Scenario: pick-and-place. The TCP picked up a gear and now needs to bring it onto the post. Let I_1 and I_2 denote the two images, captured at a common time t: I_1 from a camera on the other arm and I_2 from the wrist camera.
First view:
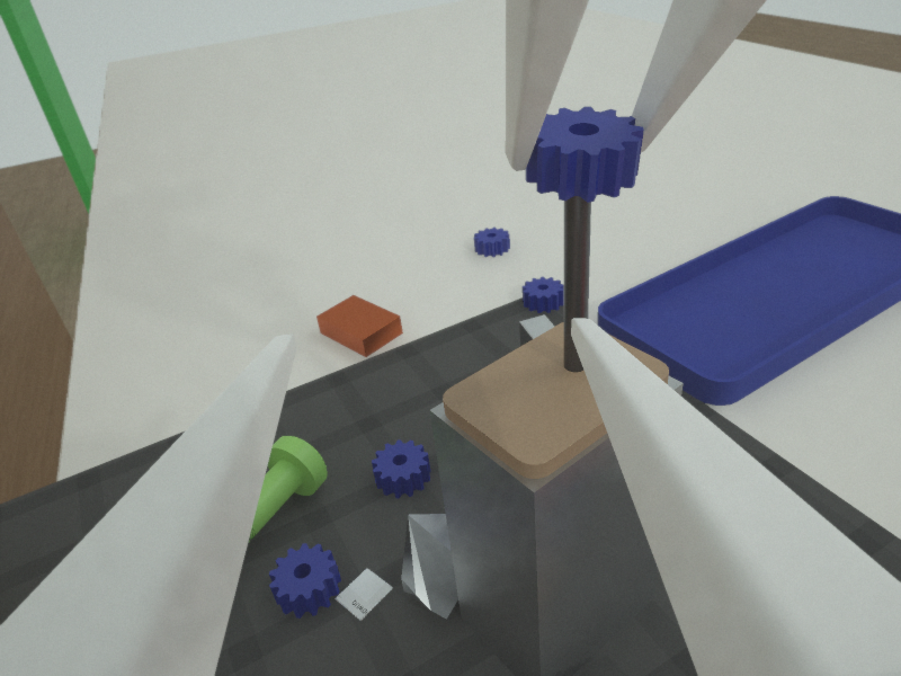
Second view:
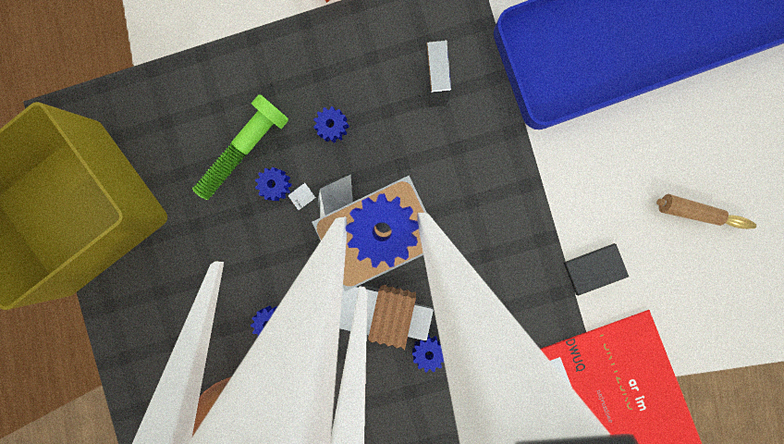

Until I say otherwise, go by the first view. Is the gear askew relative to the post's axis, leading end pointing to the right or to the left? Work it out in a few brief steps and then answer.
Leading end at [580, 174]
10 mm back along its center line: [583, 136]
If it were straight, that would be at [581, 135]
The difference has a component of 2.3 px to the right
At about 4.21 px/mm, that's 2.3 / 4.21 = 0.5 mm
Its tail end leans asin(0.5 / 10) = 3° that way, so its leading end points to the left
So: Left
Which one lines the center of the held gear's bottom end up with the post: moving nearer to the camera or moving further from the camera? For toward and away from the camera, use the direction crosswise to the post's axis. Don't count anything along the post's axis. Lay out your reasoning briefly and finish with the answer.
Leading end at [580, 174], post at [577, 178]
Gap along the axis ≈ 1.7 mm
Pushed straight on, it lands at [580, 180]
Its miss has a component of 2.1 px nearer to the camera
Scale that way ≈ 1.53 px/mm
Offset = 2.1 / 1.53 = 1.4 mm
So: Further
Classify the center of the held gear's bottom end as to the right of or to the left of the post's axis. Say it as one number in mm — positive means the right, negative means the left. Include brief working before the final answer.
Leading end at [580, 174], post at [577, 178]
Gap along the axis ≈ 1.7 mm
Pushed straight on, it lands at [580, 180]
Its miss has a component of 2.5 px to the right
Scale that way ≈ 4.01 px/mm
Offset = 2.5 / 4.01 = 0.6 mm
So: +0.6
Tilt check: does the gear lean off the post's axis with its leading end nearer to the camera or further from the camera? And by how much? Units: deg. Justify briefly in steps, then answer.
If it were straight, the gear would be seen about 68° from end-on
It's seen about 63° from end-on
Its tail end leans 68 - 63 = 5° nearer to the camera, so its leading end points further from the camera
So: Further, 5°
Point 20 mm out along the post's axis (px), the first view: [579, 98]
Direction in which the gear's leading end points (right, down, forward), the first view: [0.06, 0.76, 0.65]
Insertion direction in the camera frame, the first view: [0.10, 0.82, 0.57]
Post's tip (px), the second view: [383, 224]
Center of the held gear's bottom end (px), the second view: [383, 228]
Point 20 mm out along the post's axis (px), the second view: [379, 224]
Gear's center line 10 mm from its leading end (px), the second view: [382, 231]
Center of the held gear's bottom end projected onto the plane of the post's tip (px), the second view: [383, 227]
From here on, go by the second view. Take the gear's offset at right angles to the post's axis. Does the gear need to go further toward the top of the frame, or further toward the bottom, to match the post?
Further toward the top
